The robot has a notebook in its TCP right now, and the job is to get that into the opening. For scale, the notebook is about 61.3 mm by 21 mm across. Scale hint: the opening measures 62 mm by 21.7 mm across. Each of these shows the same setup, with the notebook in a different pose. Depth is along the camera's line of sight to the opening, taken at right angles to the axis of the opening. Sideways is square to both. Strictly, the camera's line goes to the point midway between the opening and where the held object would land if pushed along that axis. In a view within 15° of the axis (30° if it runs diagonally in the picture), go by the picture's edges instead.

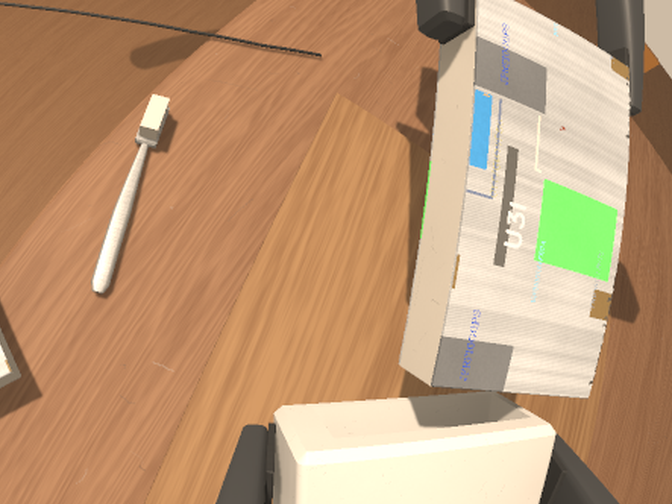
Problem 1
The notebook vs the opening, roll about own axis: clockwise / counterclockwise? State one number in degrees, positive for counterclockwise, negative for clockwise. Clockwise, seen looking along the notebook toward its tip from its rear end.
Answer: 0
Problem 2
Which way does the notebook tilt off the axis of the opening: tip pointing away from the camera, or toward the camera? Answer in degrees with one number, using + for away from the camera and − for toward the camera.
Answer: -4
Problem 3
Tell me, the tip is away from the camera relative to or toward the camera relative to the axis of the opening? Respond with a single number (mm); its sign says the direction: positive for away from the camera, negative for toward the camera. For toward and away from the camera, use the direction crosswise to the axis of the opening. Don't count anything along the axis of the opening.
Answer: 12.9
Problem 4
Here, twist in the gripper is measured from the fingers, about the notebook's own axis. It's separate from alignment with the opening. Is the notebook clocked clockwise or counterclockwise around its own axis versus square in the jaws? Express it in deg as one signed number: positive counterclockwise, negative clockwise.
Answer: 0
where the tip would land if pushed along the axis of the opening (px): (496, 407)

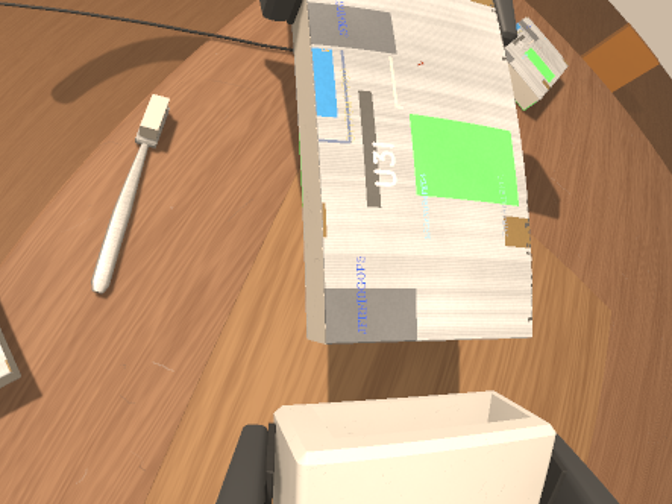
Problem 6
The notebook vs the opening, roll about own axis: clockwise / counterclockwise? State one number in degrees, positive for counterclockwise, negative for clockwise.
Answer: -1
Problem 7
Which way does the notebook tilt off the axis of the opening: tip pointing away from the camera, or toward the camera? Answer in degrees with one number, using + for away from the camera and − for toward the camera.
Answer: -8
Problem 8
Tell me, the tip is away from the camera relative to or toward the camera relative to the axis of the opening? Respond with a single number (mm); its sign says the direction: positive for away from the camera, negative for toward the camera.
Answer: 0.4
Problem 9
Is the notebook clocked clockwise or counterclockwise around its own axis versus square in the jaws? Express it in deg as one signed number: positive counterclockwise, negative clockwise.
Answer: -1
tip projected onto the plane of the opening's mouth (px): (416, 411)

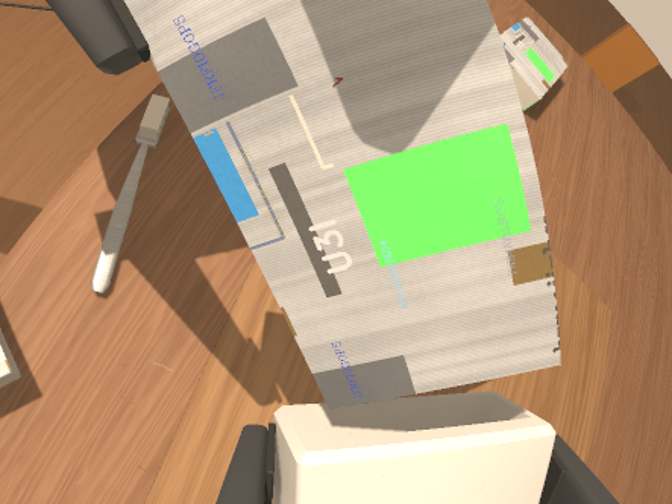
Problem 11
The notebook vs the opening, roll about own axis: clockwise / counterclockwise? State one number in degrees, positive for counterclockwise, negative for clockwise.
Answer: -27
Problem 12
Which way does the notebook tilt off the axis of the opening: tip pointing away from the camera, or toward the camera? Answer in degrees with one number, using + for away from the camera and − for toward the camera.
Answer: 26
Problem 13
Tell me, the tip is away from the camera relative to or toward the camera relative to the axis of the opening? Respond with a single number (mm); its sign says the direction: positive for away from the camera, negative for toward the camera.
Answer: -4.6
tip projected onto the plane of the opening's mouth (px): (434, 420)

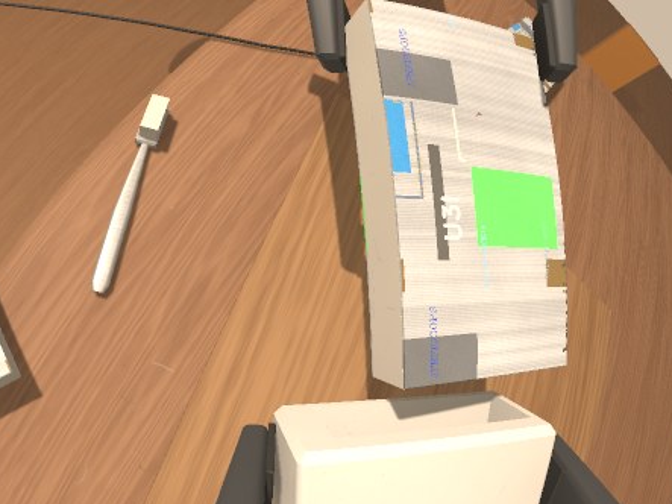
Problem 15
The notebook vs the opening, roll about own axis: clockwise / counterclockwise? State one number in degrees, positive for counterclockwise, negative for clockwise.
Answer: 3
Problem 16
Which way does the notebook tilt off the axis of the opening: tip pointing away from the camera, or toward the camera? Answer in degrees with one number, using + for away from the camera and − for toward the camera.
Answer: -4
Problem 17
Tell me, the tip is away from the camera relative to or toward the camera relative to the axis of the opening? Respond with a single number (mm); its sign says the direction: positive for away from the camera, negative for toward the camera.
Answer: 15.2
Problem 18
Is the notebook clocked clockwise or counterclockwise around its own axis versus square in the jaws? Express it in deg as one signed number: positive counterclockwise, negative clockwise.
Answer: 30
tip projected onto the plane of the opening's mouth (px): (471, 401)

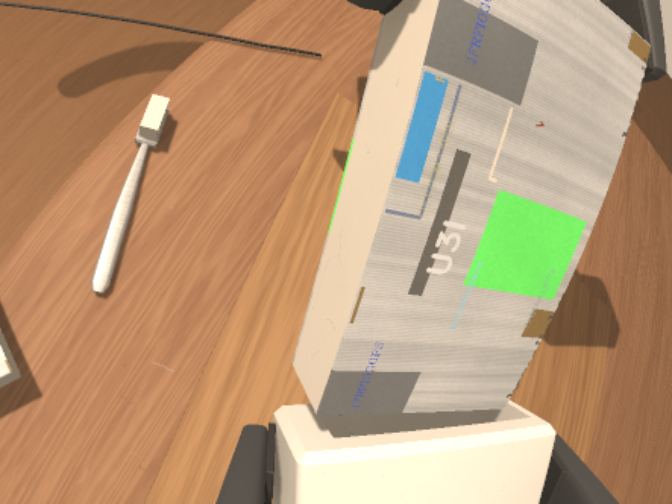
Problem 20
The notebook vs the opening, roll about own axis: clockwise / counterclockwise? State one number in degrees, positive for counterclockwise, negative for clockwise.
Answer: 7
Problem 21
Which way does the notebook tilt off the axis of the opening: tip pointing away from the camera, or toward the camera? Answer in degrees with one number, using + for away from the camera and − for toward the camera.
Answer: 14
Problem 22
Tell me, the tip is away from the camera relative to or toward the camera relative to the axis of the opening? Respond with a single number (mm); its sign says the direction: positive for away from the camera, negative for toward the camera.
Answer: -3.4
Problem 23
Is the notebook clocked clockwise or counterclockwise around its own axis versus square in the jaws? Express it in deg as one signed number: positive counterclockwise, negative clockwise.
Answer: 6
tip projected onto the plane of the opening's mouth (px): (403, 415)
